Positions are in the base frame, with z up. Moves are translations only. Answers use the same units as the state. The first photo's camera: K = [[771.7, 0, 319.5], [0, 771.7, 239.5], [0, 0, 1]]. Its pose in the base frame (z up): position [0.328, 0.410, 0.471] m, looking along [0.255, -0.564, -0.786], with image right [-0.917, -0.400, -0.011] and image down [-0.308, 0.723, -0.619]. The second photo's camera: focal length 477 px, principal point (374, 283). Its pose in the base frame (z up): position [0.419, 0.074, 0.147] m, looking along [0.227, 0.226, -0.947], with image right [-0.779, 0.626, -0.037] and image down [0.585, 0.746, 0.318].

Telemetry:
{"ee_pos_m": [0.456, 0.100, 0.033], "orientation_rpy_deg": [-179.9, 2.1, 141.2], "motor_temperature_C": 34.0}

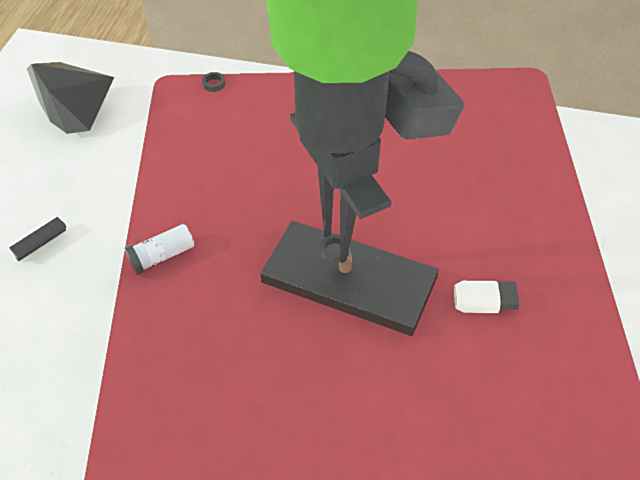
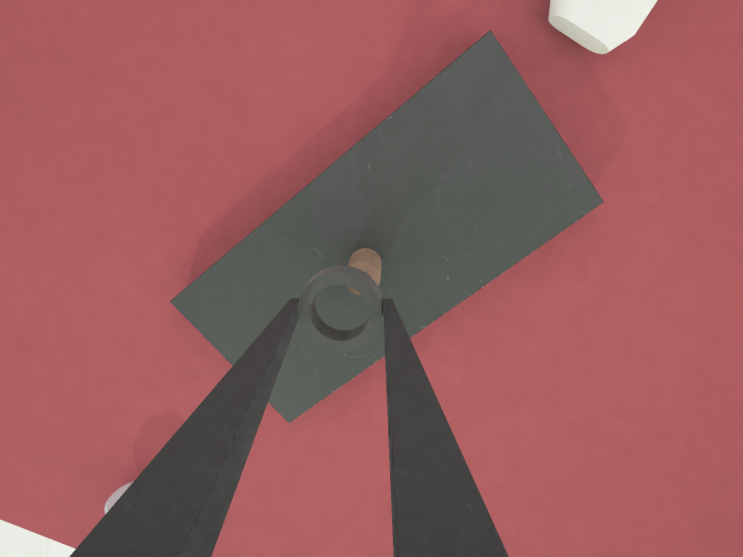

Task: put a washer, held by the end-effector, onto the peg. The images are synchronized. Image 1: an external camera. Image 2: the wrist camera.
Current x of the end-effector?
0.456 m
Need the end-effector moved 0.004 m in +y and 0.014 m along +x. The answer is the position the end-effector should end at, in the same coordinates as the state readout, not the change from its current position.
[0.470, 0.104, 0.033]
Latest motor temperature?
34.0 C
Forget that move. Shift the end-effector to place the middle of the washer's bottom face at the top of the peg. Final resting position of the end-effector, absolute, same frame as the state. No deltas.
[0.449, 0.098, 0.032]
